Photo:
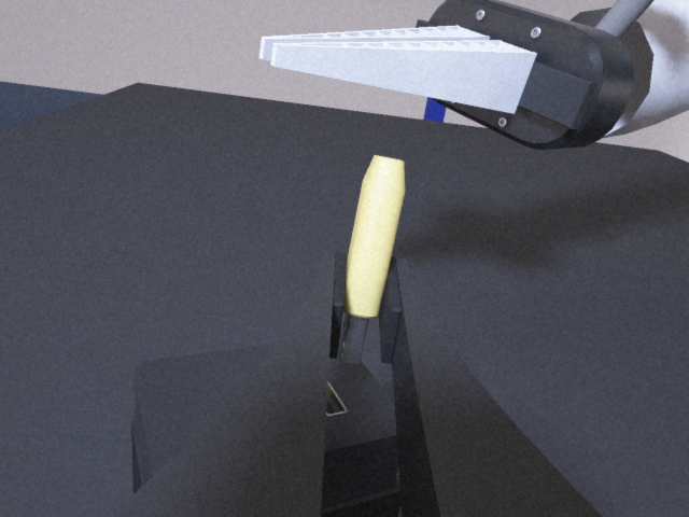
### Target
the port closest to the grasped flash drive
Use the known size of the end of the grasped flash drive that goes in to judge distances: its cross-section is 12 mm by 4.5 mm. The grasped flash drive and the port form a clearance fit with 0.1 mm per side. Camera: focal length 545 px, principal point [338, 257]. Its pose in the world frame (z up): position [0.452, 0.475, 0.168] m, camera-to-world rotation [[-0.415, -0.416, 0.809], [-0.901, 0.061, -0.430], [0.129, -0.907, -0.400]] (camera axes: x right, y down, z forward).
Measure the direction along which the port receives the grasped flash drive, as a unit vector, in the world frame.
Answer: [0.00, 0.00, -1.00]
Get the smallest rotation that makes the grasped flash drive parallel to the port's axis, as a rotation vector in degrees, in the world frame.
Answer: [-8, -8, 0]
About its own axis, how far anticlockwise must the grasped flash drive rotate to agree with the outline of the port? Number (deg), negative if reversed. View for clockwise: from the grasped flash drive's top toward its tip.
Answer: 26
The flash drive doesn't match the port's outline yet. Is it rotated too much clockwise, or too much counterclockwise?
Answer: It's rotated too much clockwise.
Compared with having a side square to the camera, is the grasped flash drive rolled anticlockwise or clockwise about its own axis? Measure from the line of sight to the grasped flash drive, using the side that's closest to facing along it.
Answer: anticlockwise
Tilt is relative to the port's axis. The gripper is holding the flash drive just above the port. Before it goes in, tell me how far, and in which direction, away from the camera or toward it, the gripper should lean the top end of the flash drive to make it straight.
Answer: 11 degrees, toward the camera
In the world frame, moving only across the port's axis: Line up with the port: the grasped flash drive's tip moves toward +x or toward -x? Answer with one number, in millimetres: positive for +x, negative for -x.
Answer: 1.5
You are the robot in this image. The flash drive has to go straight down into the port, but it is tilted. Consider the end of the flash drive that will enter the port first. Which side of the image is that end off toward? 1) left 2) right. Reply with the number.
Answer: 1
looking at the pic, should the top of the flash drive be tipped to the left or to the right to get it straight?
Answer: left
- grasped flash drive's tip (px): [348, 354]
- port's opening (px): [326, 396]
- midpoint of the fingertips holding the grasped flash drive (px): [362, 278]
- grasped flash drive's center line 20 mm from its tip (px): [365, 274]
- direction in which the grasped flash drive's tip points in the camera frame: [-0.18, 0.96, 0.22]
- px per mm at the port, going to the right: 4.0
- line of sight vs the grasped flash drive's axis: 68°
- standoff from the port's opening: 13.1 mm
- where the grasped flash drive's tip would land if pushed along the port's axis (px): [341, 398]
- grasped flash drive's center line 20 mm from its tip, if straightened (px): [360, 279]
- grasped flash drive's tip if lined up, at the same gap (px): [333, 352]
